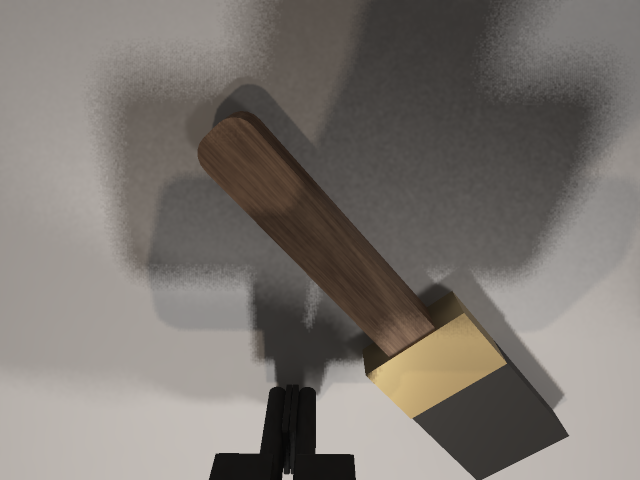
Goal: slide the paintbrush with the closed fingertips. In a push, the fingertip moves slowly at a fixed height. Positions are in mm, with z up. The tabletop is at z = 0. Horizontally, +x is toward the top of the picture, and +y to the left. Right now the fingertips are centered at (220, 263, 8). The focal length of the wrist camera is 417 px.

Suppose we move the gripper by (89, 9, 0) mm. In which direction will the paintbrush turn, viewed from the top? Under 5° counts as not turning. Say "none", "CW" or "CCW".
CW

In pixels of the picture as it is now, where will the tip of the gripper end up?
(252, 164)

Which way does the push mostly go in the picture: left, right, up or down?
up

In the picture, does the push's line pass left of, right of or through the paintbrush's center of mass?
Left of it
